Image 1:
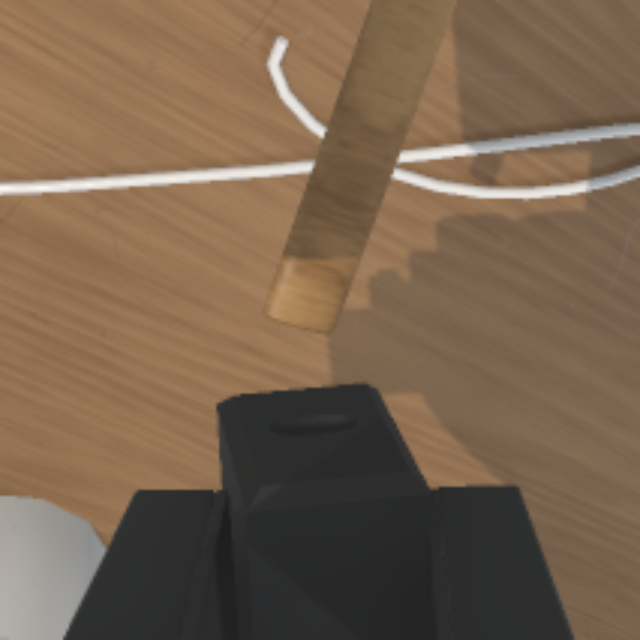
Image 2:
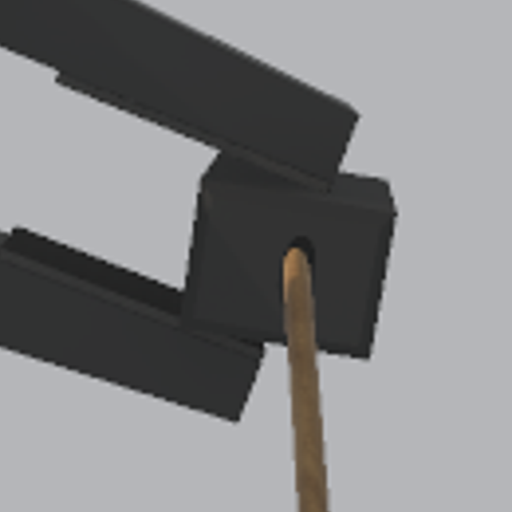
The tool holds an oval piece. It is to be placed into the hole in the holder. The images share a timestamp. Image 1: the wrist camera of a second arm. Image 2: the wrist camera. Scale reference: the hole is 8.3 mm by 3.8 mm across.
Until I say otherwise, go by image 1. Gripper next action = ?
Tilt the oval piece's tail end 21.2° left and 11.6° to the near side, pivoting on its tip. Twist it 13.0° clockwise, as seen from its tail end. Shift the oval piece 1 mm right. Then push it straight in.

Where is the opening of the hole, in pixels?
[313, 424]

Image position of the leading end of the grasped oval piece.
[297, 325]

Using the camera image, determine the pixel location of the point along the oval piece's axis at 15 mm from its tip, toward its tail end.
[357, 160]

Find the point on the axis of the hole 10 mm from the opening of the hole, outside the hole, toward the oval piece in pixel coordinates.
[311, 323]

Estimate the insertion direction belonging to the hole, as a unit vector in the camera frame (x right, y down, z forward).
[0.01, 0.86, 0.51]

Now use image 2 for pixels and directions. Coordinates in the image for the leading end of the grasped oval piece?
[296, 276]

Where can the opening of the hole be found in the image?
[297, 274]

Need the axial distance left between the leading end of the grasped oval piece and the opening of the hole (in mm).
10

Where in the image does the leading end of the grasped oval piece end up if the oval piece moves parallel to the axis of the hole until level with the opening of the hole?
[298, 262]

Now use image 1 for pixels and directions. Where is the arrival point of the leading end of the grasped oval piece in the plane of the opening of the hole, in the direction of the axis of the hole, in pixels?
[300, 426]

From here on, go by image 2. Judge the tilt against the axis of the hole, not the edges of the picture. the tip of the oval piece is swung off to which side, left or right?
left
